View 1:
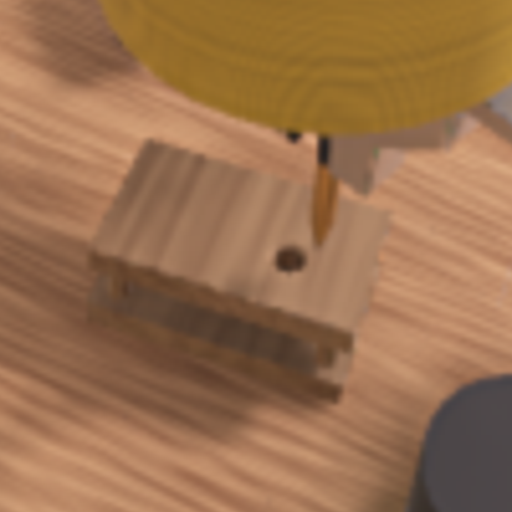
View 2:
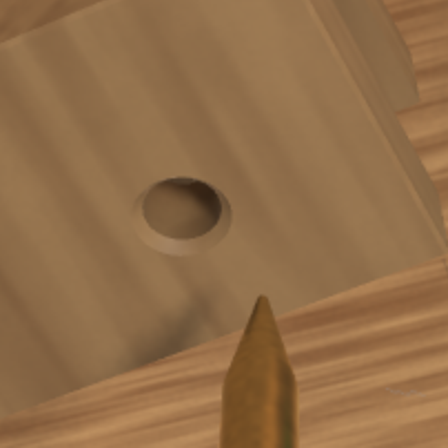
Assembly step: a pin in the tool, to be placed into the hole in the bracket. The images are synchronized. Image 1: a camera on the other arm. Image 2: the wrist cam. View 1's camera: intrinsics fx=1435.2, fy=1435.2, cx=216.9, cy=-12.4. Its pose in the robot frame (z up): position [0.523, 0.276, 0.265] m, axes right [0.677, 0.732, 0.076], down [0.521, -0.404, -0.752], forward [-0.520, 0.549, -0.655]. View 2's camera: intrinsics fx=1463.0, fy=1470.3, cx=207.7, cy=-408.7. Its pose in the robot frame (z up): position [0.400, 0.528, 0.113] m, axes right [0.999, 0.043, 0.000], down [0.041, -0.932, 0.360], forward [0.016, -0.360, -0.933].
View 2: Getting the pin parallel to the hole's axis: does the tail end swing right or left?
Right

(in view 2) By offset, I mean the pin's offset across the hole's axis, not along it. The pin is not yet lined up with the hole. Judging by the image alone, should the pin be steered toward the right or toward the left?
Toward the left

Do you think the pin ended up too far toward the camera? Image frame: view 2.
Yes

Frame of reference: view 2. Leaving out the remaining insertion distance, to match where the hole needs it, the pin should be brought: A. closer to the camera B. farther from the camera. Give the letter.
B

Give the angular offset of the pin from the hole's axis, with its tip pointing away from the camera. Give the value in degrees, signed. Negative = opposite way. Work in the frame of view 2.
2

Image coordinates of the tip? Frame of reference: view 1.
[317, 246]

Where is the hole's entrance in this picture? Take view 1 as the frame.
[288, 257]

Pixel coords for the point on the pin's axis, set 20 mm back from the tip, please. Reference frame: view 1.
[327, 180]

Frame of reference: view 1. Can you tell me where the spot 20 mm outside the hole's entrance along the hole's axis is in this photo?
[298, 197]

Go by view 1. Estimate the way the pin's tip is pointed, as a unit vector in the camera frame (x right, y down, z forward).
[-0.06, 0.79, 0.61]

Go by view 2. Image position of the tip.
[262, 299]

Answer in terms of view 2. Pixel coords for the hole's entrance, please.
[181, 216]

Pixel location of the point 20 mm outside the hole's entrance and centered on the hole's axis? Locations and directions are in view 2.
[177, 430]

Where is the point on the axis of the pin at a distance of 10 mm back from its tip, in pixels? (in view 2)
[260, 410]

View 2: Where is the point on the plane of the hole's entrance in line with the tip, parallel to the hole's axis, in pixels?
[258, 210]

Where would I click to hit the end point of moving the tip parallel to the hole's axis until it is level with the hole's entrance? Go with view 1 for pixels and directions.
[312, 273]

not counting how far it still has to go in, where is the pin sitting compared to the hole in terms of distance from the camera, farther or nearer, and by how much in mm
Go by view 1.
nearer, 3.0 mm

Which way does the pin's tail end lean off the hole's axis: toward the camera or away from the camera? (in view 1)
Away

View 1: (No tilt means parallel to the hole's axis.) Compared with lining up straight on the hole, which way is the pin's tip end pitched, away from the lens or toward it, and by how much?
Toward the lens, 3°

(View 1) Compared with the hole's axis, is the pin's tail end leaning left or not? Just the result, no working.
Yes

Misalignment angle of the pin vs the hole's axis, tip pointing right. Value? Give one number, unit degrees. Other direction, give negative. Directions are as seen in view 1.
2
